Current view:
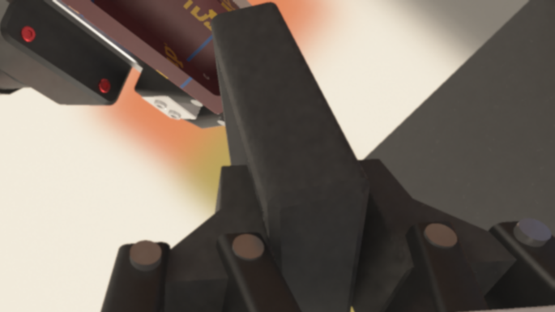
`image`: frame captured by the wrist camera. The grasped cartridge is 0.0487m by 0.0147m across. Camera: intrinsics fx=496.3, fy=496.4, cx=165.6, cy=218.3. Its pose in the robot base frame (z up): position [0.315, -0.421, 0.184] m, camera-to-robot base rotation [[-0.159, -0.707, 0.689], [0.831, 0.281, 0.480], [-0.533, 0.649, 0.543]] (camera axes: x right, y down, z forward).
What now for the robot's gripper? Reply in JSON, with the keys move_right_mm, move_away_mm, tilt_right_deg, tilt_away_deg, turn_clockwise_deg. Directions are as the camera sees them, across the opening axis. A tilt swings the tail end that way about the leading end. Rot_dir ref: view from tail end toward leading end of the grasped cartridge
{"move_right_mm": -13.0, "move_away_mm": -10.8, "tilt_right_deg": 0, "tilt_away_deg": 3, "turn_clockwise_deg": -36}
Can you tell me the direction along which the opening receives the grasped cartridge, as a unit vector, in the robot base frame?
[0.99, 0.00, -0.11]
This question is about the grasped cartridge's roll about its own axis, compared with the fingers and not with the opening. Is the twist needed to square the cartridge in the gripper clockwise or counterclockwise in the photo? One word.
clockwise
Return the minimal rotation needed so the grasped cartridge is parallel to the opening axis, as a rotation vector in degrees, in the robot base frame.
[0, 2, -2]
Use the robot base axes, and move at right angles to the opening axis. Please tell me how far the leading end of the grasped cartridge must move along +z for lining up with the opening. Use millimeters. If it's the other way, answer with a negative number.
3
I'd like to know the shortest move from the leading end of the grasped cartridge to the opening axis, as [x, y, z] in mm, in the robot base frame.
[0.4, -16.6, 3.3]
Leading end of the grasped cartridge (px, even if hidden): (250, 97)
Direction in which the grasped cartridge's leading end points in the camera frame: [-0.09, -0.74, 0.66]
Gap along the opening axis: 22 mm
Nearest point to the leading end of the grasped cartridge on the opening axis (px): (189, 80)
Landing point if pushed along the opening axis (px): (234, 49)
